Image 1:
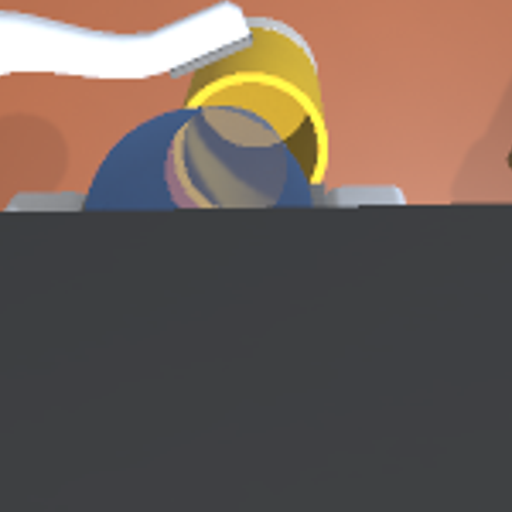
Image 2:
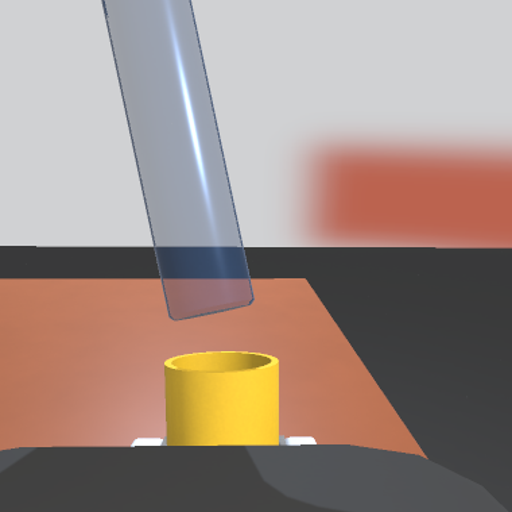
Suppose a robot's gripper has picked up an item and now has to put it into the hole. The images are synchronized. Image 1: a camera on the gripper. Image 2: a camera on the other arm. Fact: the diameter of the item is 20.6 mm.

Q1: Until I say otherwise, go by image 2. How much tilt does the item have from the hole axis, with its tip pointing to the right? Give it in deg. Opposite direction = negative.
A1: 11
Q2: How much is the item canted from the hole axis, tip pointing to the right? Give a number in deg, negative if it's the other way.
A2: 11
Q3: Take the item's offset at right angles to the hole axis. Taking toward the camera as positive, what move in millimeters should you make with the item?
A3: -3 mm
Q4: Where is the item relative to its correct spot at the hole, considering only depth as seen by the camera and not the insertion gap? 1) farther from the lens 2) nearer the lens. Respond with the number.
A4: 2
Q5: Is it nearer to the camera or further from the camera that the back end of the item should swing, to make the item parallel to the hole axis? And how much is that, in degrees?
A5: nearer, 7°
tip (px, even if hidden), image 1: (226, 167)
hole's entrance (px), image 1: (250, 149)
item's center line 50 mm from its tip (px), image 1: (217, 185)
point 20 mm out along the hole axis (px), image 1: (248, 181)
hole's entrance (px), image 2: (221, 360)
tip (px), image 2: (212, 312)
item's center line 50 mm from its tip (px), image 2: (168, 104)
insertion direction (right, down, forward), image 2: [0.01, 0.99, 0.11]
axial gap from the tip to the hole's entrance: 12 mm
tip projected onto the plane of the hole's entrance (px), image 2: (213, 363)
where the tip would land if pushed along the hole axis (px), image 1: (229, 148)
